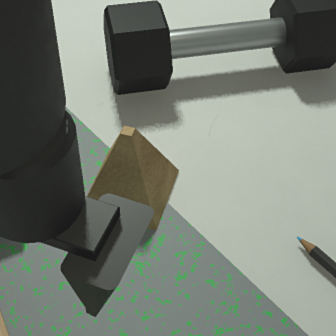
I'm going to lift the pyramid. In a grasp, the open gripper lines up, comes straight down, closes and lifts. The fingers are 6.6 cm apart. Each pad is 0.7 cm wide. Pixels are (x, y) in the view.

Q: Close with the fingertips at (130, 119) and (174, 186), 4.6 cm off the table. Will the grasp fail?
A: Yes
